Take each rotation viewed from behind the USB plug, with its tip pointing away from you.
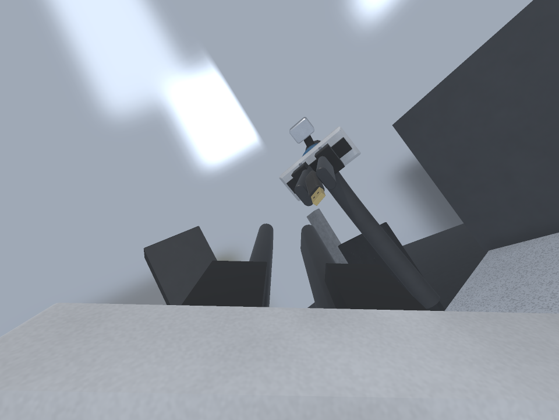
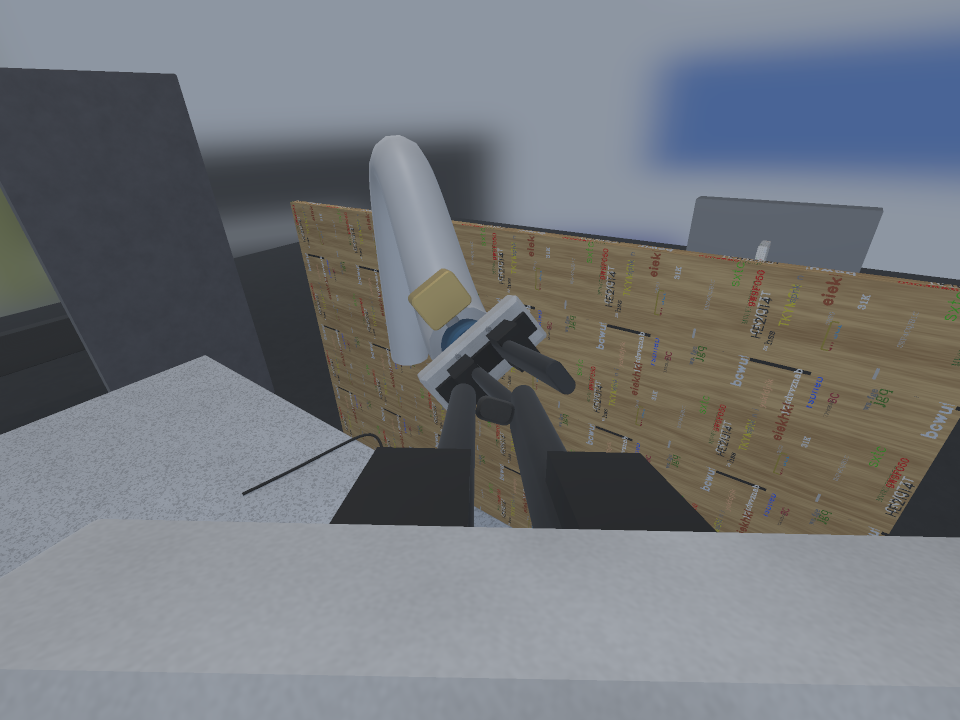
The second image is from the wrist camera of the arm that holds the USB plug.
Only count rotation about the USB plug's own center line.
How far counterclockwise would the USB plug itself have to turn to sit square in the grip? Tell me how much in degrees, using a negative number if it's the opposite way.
14
